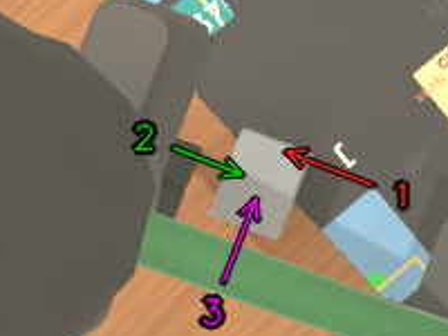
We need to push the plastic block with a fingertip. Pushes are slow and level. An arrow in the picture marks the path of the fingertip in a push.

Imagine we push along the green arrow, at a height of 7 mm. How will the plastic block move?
It slides along with almost no turn.
